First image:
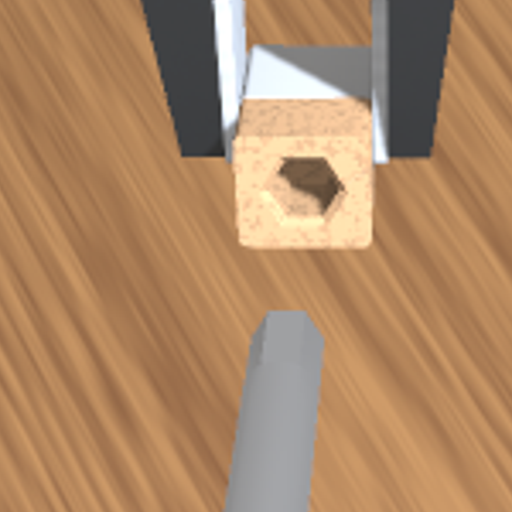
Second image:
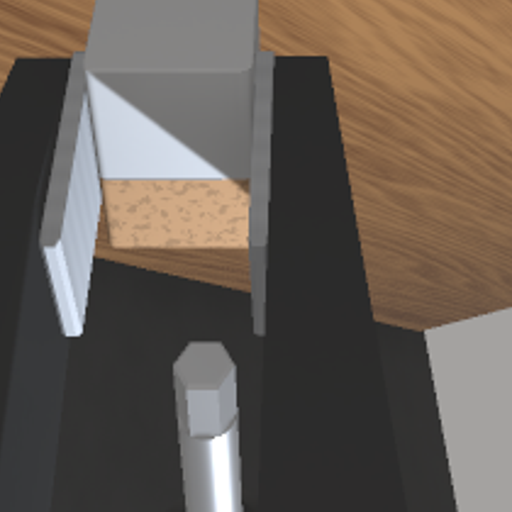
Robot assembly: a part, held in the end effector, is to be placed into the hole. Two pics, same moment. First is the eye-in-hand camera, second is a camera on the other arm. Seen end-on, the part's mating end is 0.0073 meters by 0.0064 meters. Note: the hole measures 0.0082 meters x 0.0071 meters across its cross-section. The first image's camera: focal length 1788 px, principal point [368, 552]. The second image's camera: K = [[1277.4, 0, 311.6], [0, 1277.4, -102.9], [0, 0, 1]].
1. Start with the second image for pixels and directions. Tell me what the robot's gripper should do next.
It's lined up and straight, so slide it straight in.
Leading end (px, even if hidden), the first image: [288, 336]
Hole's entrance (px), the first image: [303, 192]
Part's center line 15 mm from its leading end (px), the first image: [277, 423]
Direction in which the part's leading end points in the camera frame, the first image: [0.03, -0.64, 0.77]
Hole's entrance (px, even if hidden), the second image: [188, 193]
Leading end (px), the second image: [203, 363]
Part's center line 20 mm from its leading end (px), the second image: [210, 457]
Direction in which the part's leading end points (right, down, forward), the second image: [0.01, -0.81, -0.58]
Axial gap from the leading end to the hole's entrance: 29.5 mm
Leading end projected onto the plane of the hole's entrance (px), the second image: [188, 192]
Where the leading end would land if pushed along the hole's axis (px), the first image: [303, 193]
